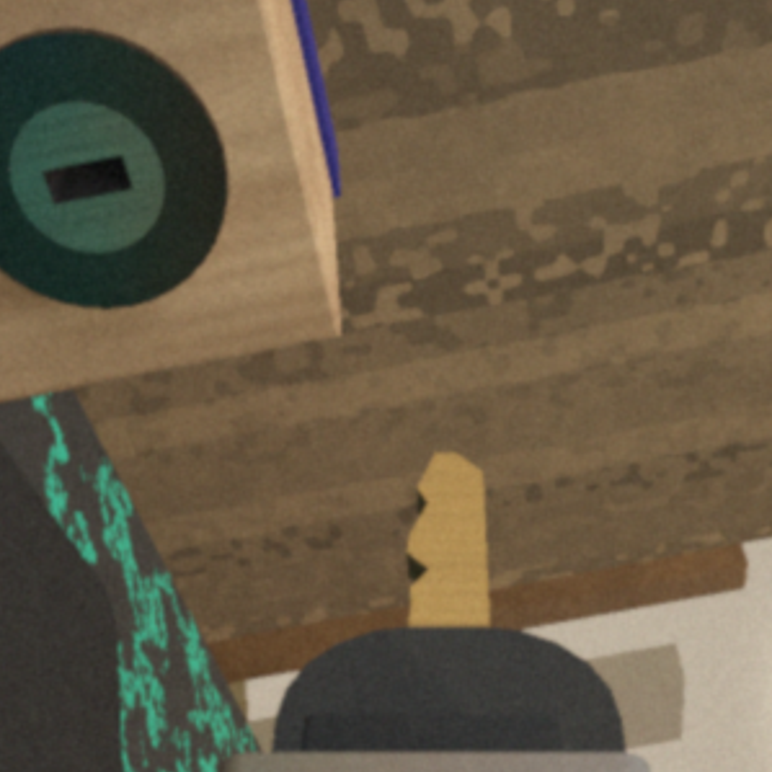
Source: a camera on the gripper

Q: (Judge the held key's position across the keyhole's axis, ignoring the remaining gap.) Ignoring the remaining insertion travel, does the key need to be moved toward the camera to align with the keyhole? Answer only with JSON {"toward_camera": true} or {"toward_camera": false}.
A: {"toward_camera": true}
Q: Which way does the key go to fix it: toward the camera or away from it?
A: Toward the camera, 22.1 mm.
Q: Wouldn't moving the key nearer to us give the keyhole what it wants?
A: Yes
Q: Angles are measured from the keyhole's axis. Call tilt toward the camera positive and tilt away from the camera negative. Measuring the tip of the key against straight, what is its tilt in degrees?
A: +5°
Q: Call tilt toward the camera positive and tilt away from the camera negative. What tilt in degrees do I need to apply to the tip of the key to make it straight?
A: -5°
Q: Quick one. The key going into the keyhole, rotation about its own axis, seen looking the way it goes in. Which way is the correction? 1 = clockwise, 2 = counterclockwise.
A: 2
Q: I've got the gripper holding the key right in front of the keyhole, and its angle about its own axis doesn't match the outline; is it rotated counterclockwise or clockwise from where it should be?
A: It's rotated 9° clockwise from where it should be.
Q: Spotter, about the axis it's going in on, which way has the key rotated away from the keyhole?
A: Clockwise
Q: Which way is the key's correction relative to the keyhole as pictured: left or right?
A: Left
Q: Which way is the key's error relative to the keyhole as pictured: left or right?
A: Right
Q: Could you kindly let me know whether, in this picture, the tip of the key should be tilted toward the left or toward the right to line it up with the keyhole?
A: The tip should be tilted toward the left.
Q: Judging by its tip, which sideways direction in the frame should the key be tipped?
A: Left
